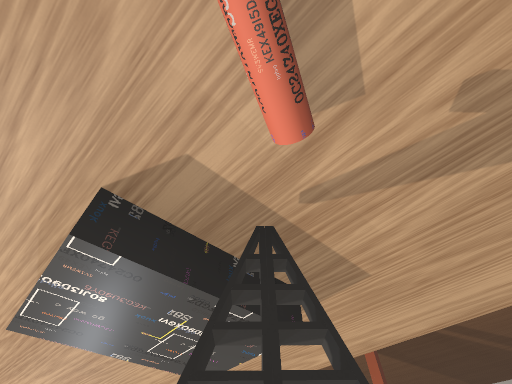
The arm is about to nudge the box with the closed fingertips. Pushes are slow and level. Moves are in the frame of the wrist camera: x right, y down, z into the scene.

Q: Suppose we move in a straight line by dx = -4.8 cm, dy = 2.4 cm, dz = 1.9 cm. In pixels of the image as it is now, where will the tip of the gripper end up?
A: (171, 272)

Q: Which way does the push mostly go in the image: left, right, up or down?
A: left

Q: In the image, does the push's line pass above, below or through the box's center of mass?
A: Above it

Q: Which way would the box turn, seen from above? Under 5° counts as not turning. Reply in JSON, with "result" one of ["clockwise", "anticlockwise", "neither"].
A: {"result": "anticlockwise"}

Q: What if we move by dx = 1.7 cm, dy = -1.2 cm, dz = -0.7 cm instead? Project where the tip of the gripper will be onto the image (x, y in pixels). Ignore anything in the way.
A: (303, 206)

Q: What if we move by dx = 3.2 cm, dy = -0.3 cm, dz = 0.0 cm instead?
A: (335, 225)

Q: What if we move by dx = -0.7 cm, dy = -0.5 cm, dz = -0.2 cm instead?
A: (248, 220)

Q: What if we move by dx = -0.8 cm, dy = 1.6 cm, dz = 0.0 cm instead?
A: (246, 266)

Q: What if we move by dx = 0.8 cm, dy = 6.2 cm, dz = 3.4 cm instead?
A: (276, 329)

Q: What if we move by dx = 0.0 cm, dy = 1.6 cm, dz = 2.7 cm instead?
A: (262, 252)
